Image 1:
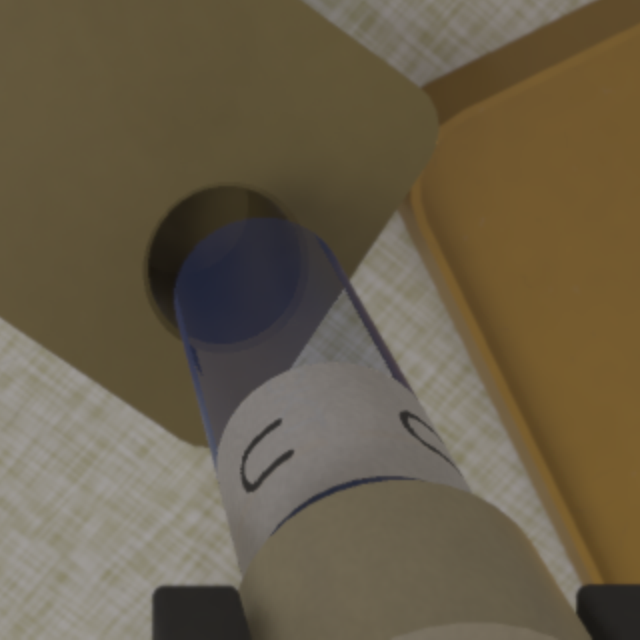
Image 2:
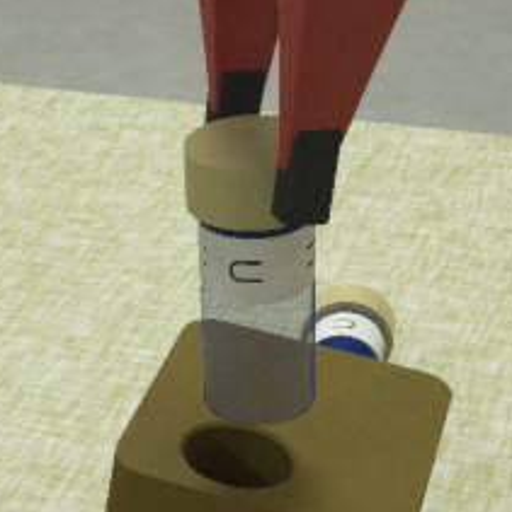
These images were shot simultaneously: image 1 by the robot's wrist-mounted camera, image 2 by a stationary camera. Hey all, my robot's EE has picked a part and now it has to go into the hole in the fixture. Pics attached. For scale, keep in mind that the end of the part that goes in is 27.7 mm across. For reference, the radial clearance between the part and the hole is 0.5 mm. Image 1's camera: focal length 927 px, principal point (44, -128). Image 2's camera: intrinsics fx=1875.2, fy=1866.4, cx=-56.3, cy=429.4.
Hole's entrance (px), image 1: (227, 267)
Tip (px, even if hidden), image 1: (258, 293)
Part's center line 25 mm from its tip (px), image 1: (303, 405)
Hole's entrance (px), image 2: (238, 453)
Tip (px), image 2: (259, 399)
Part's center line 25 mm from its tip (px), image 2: (257, 313)
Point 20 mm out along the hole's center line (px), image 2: (251, 388)
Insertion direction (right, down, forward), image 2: [-0.08, 0.83, 0.55]
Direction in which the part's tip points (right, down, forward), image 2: [0.10, 0.85, 0.52]
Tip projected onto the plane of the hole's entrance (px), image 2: (248, 453)
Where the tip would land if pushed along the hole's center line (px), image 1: (227, 252)
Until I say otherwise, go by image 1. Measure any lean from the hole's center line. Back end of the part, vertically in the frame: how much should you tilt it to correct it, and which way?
9.7°, up
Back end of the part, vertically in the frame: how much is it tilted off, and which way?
9.7°, down
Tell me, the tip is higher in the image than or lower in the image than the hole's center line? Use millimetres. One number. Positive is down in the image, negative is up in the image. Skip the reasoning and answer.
-3
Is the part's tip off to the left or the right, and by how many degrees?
The right, 4.7°
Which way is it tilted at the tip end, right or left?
right
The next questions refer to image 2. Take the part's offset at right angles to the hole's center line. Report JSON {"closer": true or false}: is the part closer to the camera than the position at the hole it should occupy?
{"closer": false}
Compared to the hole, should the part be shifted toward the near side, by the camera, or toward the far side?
Toward the near side, 1 mm.
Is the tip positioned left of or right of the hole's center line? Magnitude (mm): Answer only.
2 mm right
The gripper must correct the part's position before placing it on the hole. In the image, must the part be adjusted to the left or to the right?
To the left
